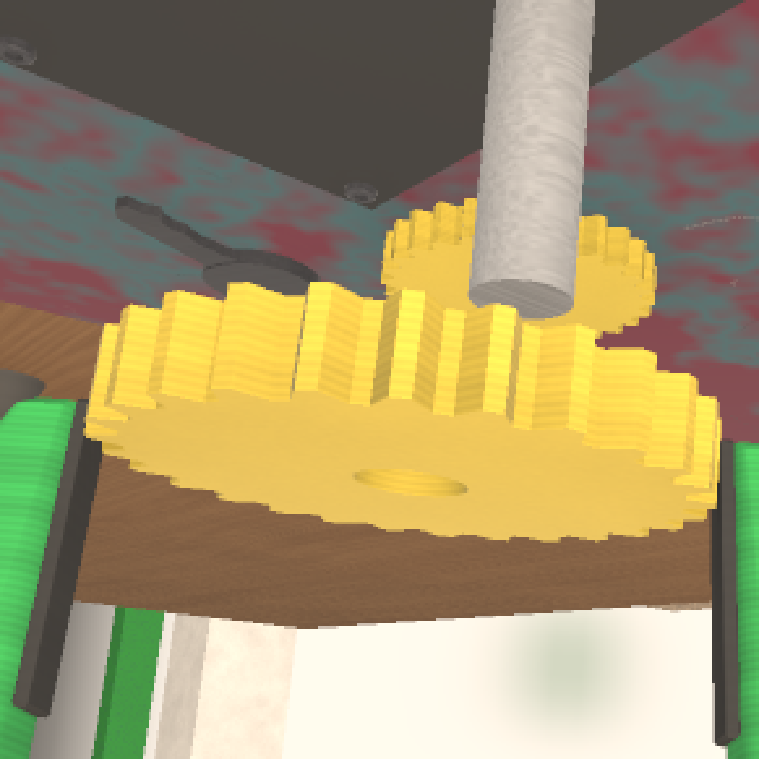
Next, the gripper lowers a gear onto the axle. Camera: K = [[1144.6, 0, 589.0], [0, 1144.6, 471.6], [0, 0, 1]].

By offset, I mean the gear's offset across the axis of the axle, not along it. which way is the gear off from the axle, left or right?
left
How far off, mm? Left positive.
7.7 mm
